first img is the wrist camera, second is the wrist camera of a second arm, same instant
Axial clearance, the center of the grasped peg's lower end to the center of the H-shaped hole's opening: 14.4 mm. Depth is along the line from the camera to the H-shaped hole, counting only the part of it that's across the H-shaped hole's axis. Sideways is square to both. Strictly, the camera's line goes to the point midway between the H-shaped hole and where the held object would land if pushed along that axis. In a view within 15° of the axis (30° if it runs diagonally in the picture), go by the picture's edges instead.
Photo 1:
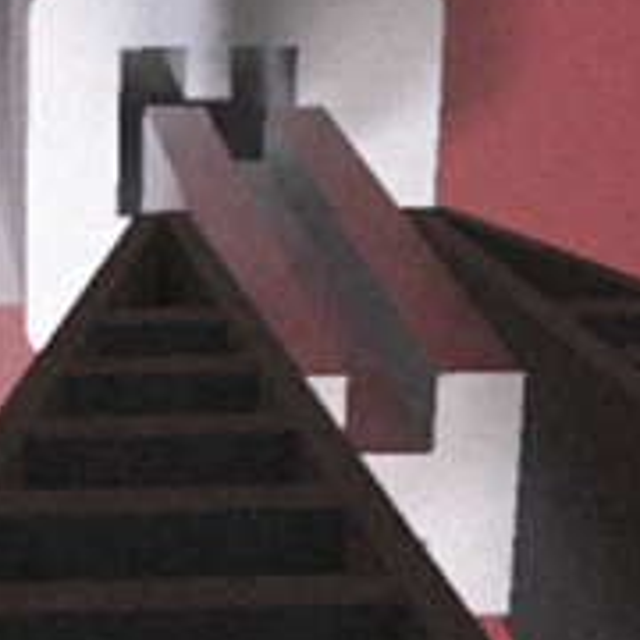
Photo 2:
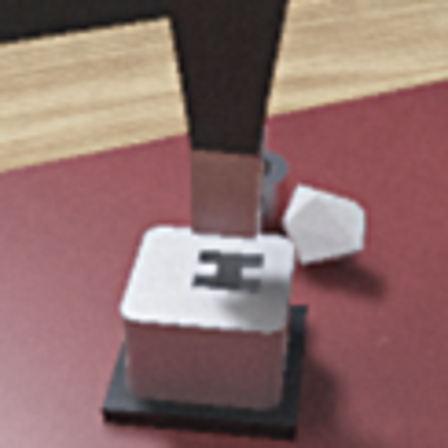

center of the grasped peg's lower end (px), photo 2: (227, 220)
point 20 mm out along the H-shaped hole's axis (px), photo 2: (230, 200)
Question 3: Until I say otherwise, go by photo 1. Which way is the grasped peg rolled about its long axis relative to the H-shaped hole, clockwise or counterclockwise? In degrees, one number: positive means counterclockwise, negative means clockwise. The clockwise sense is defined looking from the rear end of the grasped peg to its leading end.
0
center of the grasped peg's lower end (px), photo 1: (232, 192)
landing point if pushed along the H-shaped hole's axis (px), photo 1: (203, 137)
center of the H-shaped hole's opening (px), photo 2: (228, 270)
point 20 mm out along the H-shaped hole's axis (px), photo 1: (247, 210)
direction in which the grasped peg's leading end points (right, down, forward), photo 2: [-0.03, 0.74, 0.67]
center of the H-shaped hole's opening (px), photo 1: (206, 132)
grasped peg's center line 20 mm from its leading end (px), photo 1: (279, 287)
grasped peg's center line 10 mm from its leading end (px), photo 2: (228, 183)
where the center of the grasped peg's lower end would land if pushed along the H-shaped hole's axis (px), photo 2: (226, 269)
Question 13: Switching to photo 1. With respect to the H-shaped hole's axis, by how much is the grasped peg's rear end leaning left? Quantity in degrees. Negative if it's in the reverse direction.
0
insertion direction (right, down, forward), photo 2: [-0.03, 0.74, 0.67]
